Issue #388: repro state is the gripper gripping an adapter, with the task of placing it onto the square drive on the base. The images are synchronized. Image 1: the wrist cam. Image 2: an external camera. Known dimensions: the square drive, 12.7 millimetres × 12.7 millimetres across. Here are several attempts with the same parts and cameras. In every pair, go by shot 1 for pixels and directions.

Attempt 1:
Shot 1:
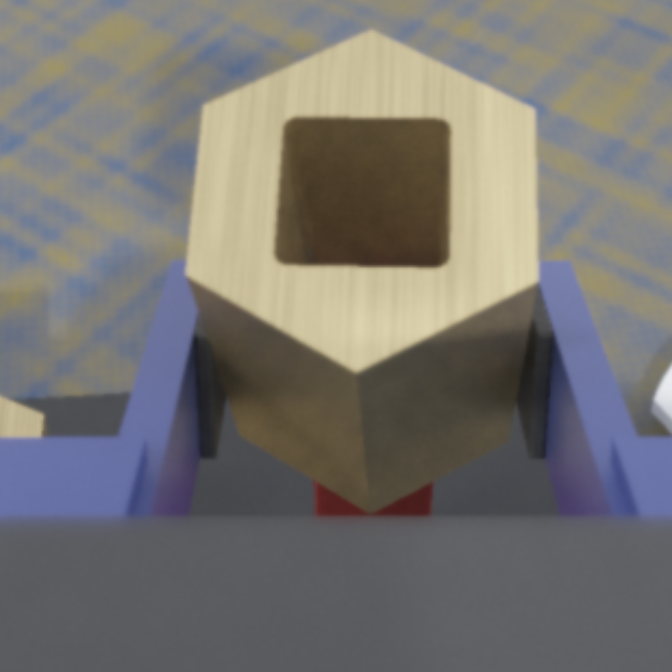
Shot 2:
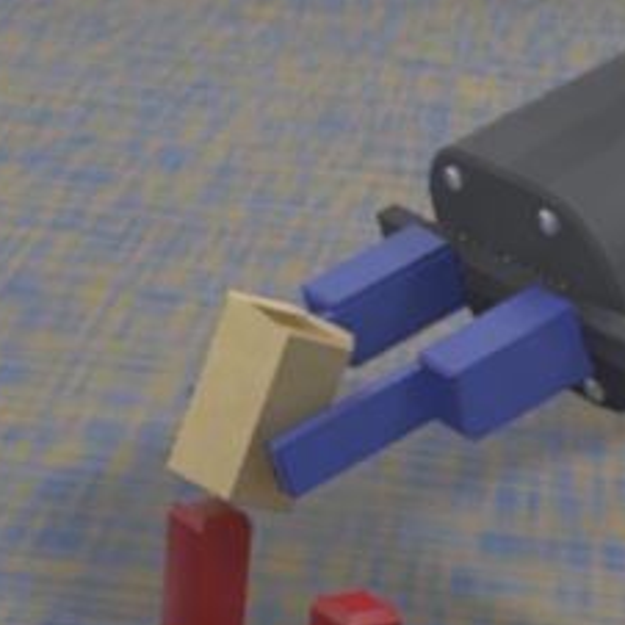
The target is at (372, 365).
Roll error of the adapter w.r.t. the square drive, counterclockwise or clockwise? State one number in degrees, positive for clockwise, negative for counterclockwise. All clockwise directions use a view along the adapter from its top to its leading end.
7

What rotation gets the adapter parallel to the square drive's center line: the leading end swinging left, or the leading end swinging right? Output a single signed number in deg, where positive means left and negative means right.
2

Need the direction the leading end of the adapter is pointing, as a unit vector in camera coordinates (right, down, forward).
[0.04, 0.44, 0.90]

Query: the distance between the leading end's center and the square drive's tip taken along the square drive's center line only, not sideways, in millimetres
5

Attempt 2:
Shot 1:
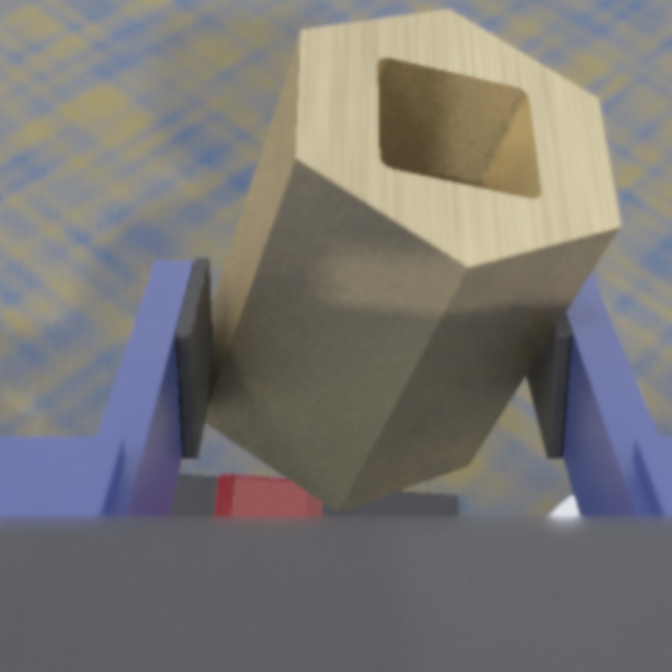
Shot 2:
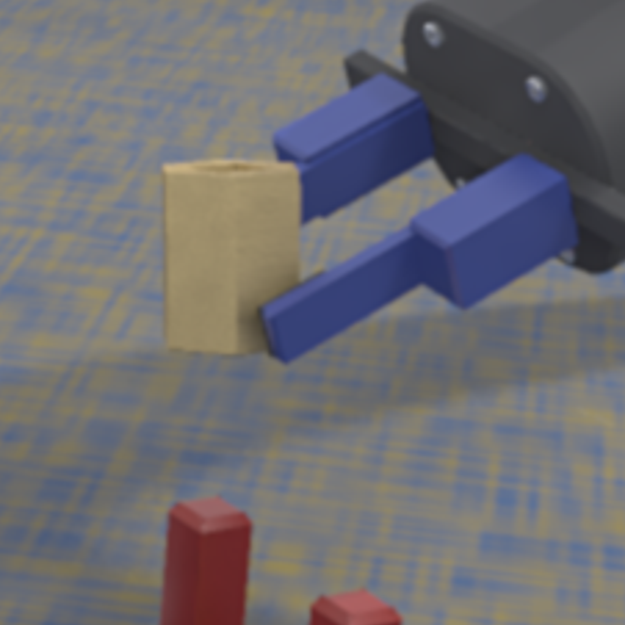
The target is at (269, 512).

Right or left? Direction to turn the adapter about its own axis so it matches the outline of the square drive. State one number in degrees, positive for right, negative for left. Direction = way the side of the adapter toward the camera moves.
-1

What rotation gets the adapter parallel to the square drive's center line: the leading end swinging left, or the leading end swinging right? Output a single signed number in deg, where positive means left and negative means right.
-10

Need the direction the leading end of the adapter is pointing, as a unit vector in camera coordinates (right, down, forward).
[-0.28, 0.63, 0.72]

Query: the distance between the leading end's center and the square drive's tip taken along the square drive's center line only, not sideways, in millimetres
32

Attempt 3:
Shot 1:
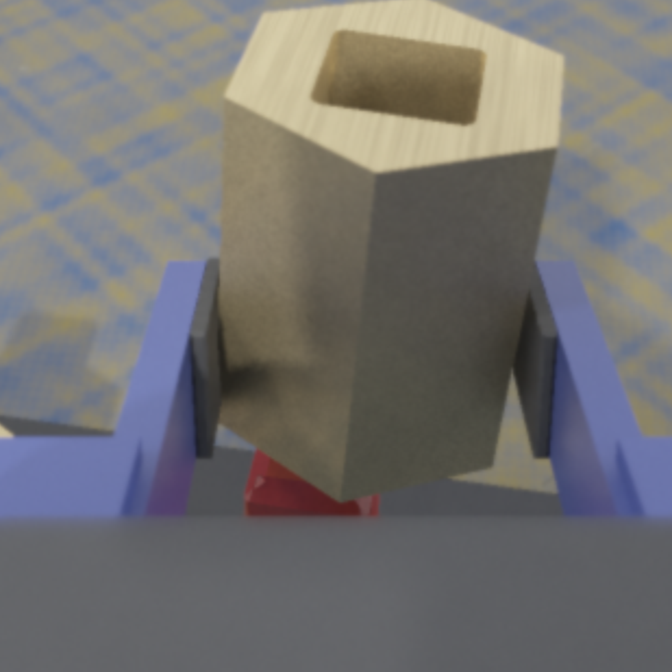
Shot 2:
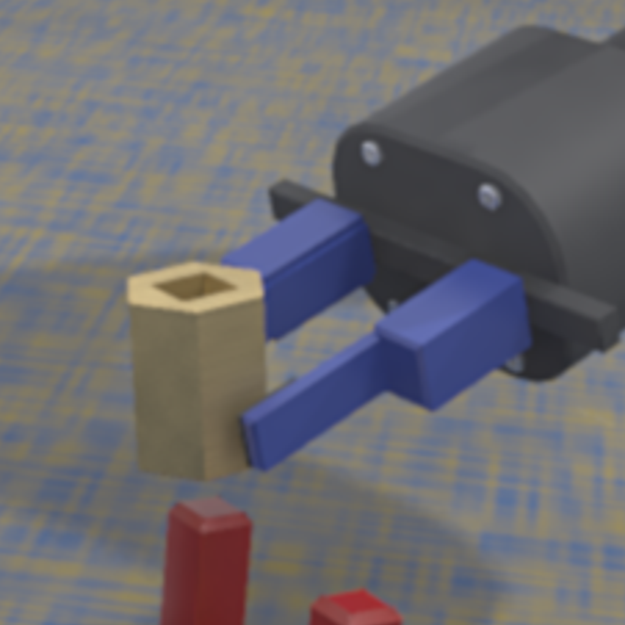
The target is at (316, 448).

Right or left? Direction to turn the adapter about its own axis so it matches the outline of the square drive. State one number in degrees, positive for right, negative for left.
0

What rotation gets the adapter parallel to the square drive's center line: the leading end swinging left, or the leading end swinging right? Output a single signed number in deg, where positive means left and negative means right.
-3

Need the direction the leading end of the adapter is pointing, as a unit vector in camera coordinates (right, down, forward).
[-0.08, 0.79, 0.61]

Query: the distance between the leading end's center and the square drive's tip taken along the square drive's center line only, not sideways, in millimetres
9

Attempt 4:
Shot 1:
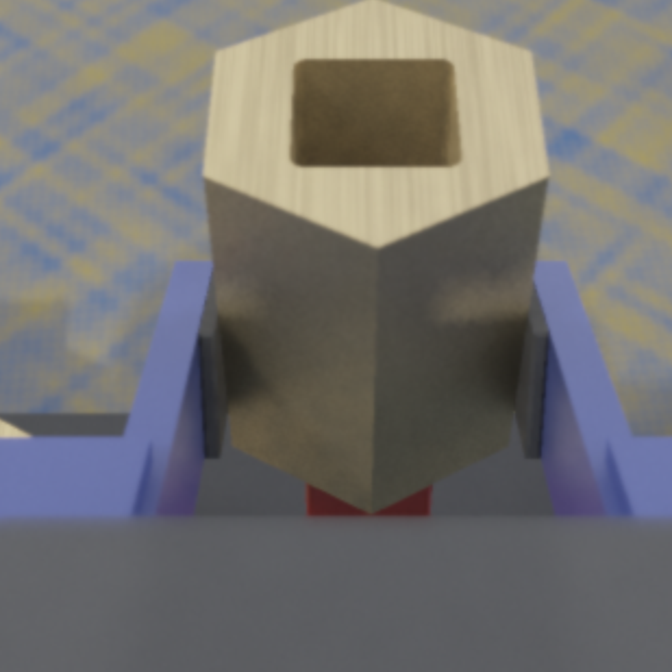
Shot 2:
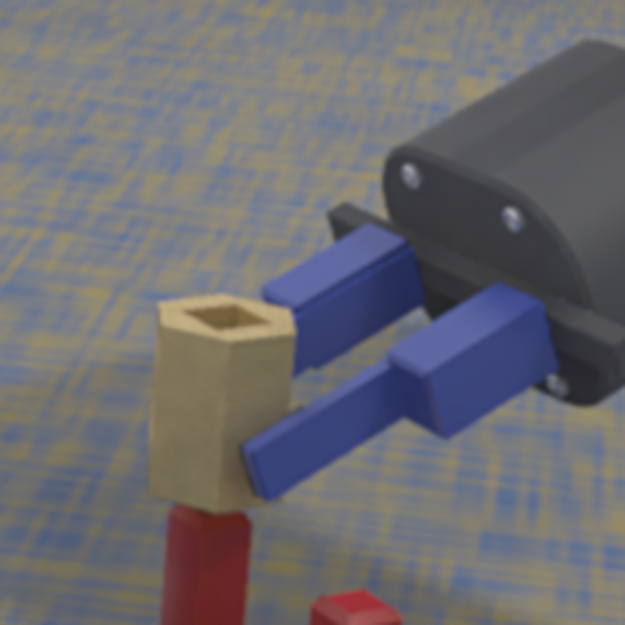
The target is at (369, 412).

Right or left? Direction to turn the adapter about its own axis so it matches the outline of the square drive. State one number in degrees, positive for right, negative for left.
0

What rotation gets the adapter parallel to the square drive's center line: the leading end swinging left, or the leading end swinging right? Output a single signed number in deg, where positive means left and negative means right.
0

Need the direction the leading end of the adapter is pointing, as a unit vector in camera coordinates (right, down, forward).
[0.00, 0.67, 0.74]

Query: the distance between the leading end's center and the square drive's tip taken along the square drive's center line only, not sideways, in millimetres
4

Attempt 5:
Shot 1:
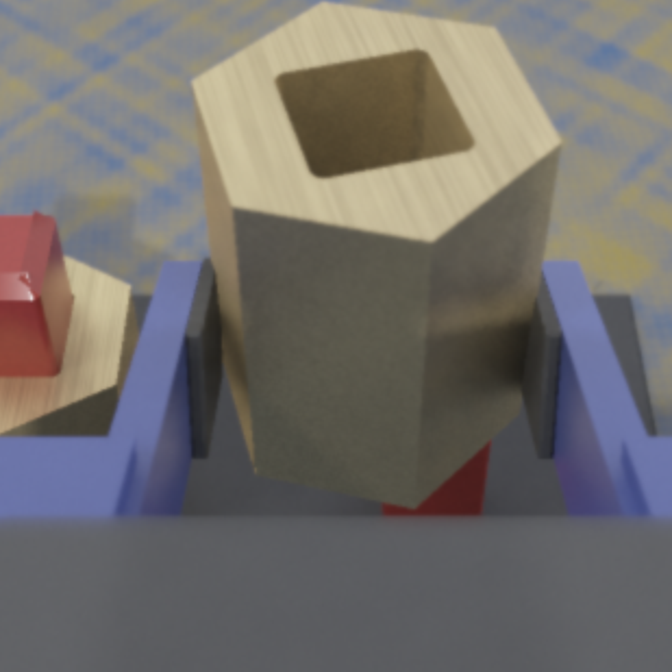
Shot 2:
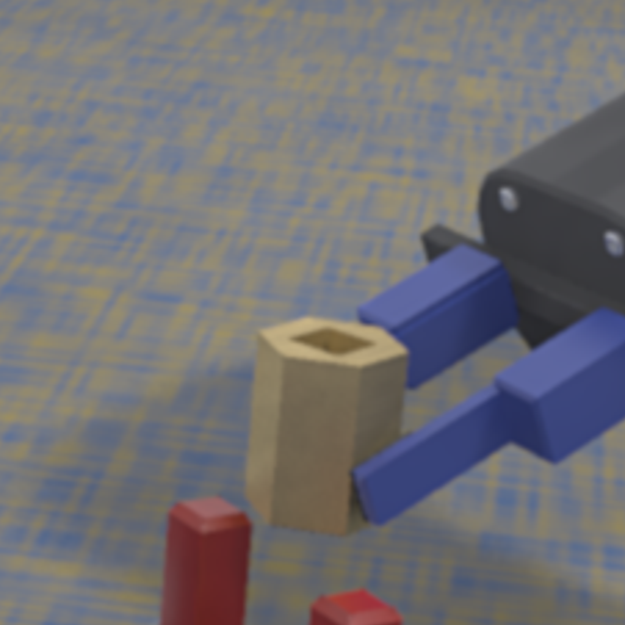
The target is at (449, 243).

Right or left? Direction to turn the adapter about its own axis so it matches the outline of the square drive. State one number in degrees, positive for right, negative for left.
-16

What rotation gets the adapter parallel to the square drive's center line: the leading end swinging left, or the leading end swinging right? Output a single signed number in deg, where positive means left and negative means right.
0

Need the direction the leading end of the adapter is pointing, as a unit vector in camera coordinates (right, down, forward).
[0.00, 0.67, 0.74]

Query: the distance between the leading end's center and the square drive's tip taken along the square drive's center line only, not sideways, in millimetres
0
